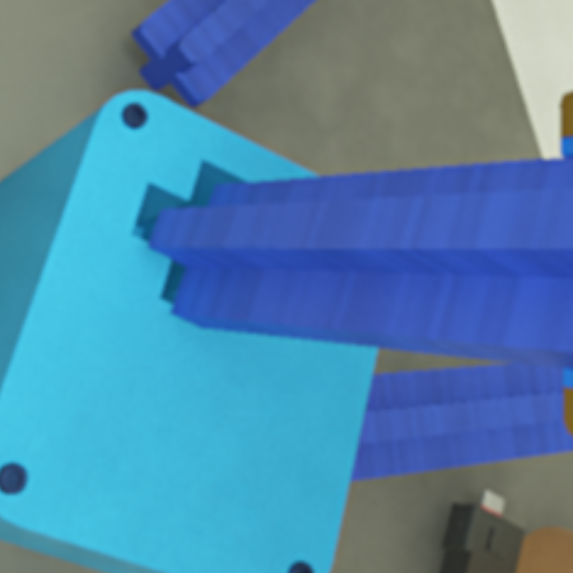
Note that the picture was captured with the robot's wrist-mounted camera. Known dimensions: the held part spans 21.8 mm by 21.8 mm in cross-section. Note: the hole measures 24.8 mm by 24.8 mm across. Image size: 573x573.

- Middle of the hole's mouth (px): [205, 238]
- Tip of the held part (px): [204, 255]
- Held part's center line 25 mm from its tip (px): [304, 257]
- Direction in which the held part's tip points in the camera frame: [-0.58, 0.07, 0.81]
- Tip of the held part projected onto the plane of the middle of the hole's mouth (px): [197, 258]
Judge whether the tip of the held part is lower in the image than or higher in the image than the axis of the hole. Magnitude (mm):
2.5 mm lower
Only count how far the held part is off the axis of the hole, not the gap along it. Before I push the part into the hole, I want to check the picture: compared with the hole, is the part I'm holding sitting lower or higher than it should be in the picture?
lower
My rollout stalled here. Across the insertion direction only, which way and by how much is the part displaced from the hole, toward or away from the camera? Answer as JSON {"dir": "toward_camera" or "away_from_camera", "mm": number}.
{"dir": "toward_camera", "mm": 2.8}
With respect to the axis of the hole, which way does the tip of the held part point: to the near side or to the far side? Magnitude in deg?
3 degrees to the near side
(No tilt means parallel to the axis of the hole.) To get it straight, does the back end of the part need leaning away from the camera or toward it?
Toward the camera
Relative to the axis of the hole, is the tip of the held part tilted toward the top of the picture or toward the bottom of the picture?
Up
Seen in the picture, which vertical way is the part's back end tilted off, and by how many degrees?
Down, 11°
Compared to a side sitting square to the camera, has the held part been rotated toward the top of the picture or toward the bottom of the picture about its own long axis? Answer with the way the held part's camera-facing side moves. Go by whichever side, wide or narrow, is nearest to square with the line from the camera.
Up
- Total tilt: 12 degrees
